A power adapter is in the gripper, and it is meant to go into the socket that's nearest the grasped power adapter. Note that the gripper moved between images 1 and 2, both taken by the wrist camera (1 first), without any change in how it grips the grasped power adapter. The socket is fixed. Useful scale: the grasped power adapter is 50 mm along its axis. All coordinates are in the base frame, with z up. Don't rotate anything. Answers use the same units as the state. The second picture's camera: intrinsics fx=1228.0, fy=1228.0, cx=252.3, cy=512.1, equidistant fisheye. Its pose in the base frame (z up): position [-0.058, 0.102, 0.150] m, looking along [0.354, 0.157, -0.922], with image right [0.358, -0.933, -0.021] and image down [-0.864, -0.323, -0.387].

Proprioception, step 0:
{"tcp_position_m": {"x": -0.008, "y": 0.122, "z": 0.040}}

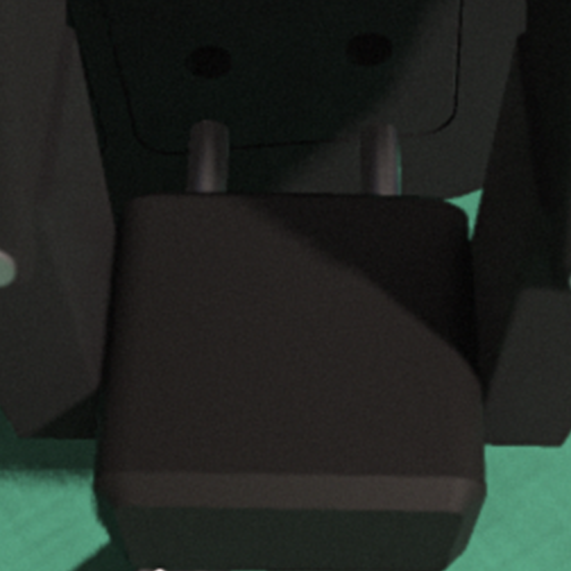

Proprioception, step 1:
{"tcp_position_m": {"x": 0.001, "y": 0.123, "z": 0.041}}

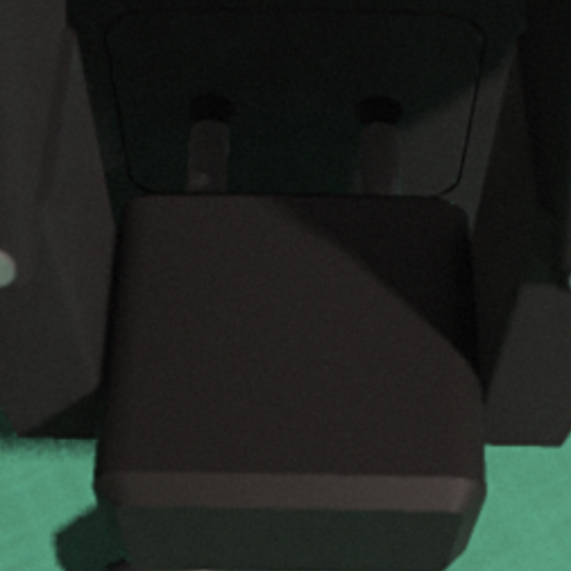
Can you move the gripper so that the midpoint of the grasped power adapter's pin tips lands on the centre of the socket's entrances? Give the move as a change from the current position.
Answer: {"x": 0.003, "y": 0.001, "z": 0.000}
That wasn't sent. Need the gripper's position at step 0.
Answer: {"x": -0.008, "y": 0.122, "z": 0.040}
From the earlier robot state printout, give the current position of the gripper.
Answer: {"x": 0.001, "y": 0.123, "z": 0.041}
